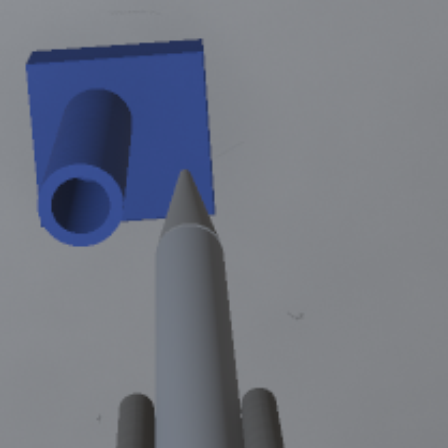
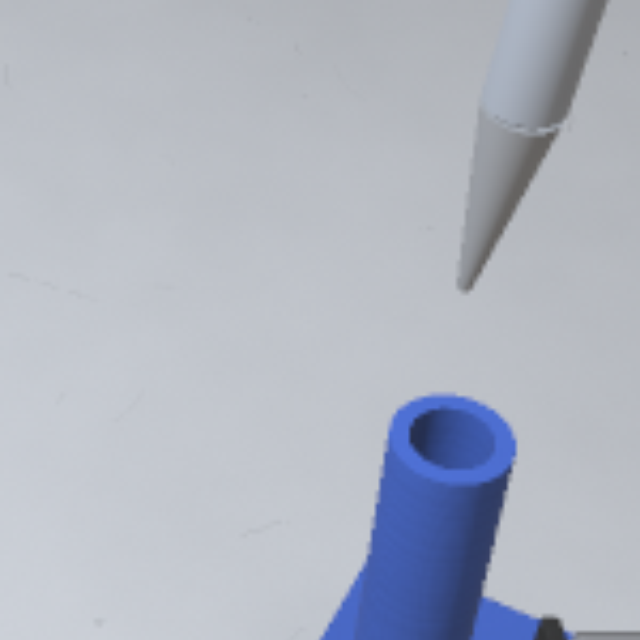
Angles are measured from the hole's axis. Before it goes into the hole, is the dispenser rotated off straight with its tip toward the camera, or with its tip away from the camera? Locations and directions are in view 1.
It's rotated with its tip toward the camera.

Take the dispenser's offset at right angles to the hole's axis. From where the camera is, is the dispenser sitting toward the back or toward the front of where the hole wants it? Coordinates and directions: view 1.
front

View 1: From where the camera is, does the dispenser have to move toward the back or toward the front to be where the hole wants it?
back

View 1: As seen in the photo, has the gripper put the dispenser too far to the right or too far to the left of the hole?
It has put it too far to the right.

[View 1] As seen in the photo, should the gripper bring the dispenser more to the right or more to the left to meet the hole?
It should bring it more to the left.
